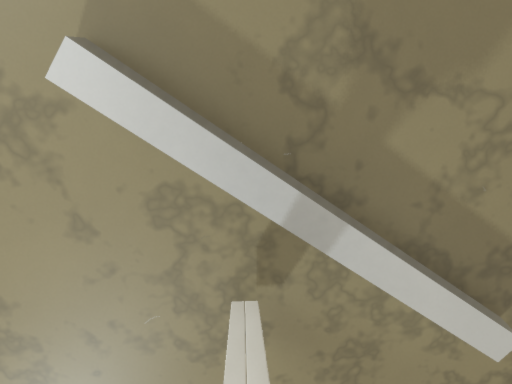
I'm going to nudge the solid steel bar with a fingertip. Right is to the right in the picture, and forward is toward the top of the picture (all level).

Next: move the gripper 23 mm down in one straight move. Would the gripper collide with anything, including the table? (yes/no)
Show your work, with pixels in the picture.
Path of the gripper's tip: [245, 321] to [244, 291]
Height above the table: 13 mm to -10 mm
After 13 mm, a finger hits the table at [245, 321].
Answer: yes
